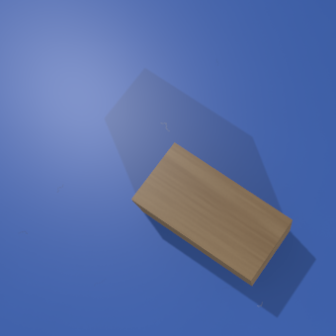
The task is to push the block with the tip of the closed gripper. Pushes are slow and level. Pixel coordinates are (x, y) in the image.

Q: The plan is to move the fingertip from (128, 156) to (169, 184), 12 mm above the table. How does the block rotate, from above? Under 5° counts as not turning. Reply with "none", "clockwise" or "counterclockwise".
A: none
